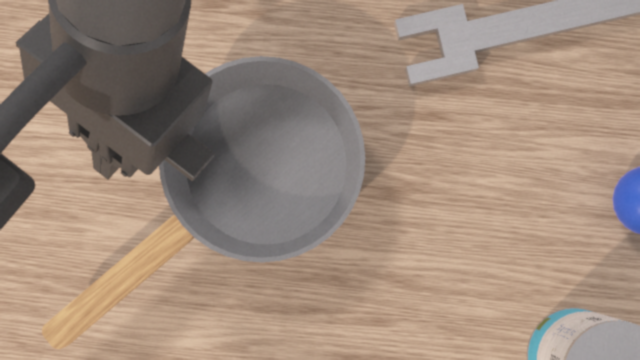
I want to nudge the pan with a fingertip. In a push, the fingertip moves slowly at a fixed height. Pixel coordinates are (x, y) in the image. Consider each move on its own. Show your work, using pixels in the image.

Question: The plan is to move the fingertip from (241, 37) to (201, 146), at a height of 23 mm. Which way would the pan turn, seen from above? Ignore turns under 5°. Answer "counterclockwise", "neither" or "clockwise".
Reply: Center of mass: (256, 169)
Looking along the push, its line passes 45 mm right of the center of mass.
Pushing on the right turns it counterclockwise.
Answer: counterclockwise

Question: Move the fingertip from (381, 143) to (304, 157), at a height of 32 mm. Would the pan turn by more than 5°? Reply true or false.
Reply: Center of mass: (256, 169)
Looking along the push, its line passes 1 mm right of the center of mass.
That leaves almost no lever to turn it.
Answer: false

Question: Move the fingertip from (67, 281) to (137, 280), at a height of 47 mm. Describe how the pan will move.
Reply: Center of mass: (256, 169)
Looking along the push, its line passes 83 mm right of the center of mass.
Pushing on the right turns it counterclockwise.
Answer: It slides, and turns counterclockwise by about 10° (seen from above).
